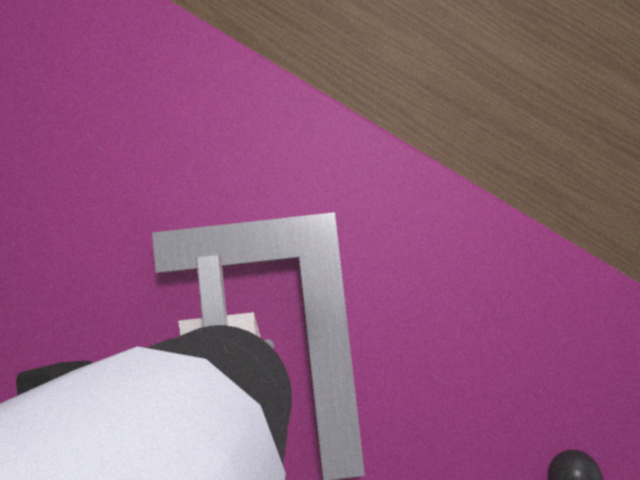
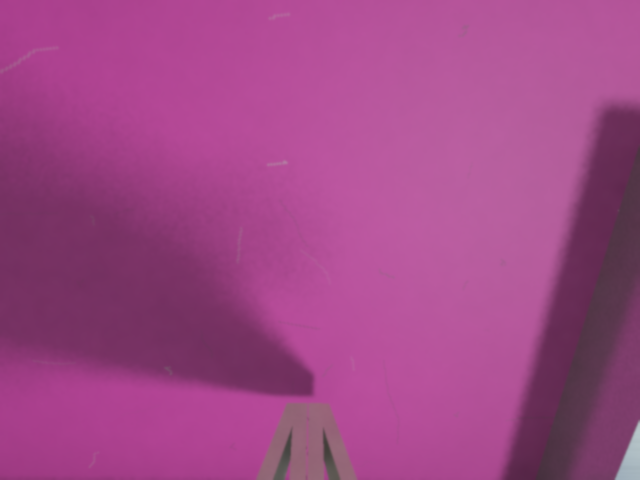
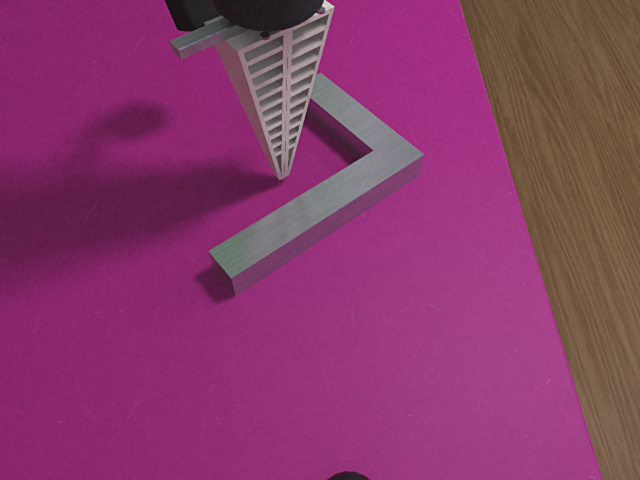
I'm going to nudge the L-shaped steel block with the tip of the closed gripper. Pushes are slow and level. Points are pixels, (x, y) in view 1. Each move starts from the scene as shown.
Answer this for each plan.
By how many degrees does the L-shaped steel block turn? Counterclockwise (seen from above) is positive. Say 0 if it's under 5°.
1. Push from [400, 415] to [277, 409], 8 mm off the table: -27
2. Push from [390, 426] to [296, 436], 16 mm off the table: -20
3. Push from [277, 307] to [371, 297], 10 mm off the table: 0
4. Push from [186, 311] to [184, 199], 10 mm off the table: -27
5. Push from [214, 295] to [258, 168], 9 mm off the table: -36
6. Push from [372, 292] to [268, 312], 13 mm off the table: 0
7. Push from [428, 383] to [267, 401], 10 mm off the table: -31
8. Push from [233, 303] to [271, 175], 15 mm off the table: -26
